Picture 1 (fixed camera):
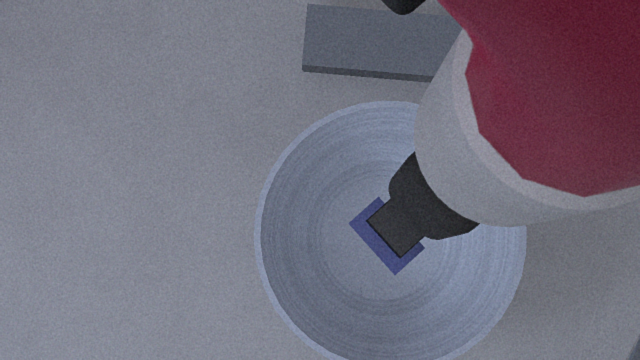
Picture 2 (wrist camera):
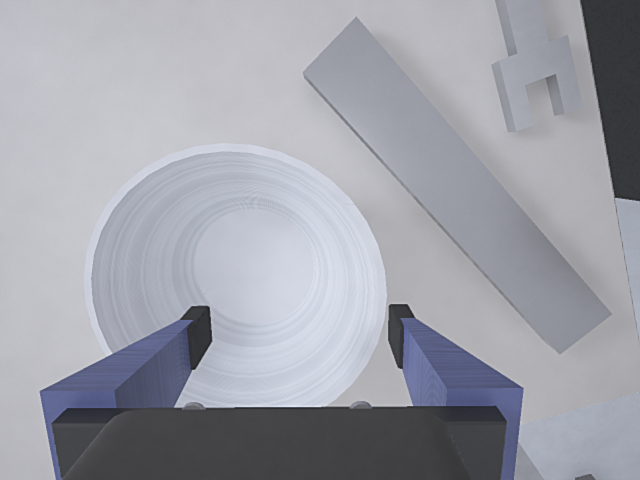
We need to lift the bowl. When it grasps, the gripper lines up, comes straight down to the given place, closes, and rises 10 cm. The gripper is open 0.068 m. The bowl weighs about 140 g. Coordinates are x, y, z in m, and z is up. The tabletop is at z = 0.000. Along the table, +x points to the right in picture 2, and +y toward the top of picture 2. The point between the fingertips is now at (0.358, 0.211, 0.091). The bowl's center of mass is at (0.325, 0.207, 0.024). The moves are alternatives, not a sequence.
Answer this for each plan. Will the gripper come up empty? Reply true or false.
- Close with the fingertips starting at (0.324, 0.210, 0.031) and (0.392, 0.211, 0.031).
true
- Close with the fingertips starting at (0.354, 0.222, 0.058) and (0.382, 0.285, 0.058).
true
